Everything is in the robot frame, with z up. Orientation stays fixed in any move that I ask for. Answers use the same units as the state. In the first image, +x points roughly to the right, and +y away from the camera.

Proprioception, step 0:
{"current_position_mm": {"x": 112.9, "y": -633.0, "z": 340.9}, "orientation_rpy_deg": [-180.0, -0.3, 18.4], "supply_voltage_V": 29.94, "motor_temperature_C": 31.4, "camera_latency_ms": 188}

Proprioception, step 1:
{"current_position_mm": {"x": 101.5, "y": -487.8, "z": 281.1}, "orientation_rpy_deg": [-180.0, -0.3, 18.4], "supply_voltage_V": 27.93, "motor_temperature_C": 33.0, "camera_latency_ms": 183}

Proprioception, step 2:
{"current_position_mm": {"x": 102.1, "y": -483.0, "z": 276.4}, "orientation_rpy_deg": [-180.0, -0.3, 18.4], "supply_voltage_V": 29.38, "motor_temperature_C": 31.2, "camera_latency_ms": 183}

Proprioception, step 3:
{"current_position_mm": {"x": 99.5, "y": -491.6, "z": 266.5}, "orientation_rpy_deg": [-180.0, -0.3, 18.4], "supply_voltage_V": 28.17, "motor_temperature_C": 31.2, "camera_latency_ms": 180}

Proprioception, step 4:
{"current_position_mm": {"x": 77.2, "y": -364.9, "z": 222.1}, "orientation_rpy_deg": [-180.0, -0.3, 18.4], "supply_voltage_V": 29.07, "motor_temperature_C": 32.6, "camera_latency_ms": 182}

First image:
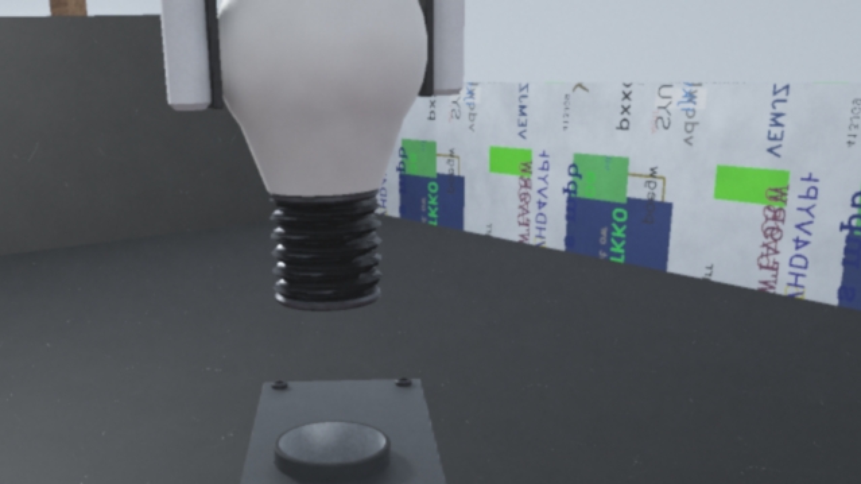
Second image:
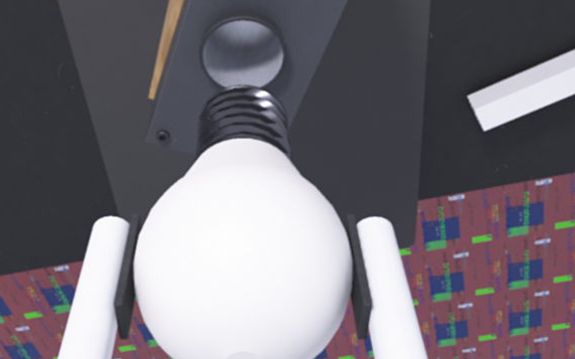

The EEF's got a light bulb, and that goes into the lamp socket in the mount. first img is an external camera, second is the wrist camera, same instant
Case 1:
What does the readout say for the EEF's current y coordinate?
-364.9

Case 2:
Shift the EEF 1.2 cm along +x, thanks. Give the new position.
{"x": 89.2, "y": -364.9, "z": 222.1}

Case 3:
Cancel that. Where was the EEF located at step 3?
{"x": 99.5, "y": -491.6, "z": 266.5}
